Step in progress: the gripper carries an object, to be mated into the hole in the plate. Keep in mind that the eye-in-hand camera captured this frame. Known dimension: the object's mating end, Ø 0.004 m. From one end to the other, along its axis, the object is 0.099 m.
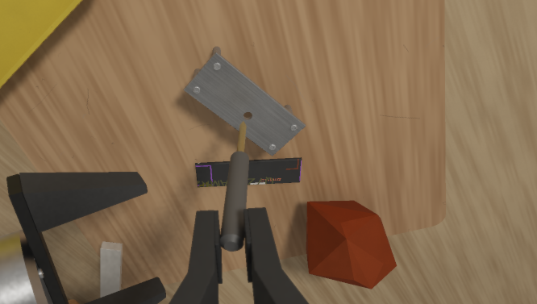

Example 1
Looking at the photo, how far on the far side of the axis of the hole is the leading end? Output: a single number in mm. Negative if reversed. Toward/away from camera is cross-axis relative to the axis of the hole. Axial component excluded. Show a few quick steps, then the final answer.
Leading end at [243, 121], hole at [247, 115]
Gap along the axis ≈ 9.7 mm
Pushed straight in, it lands at [242, 113]
Its miss has a component of 3.2 px toward the camera
Scale that way ≈ 1.46 px/mm
Offset = 3.2 / 1.46 = 2.2 mm
=> -2.2
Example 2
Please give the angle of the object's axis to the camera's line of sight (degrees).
29
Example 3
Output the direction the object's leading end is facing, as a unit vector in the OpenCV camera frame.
[0.12, -0.58, 0.81]
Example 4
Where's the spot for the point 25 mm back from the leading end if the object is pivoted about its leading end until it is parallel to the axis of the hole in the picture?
[246, 144]
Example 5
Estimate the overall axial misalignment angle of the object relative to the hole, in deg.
6
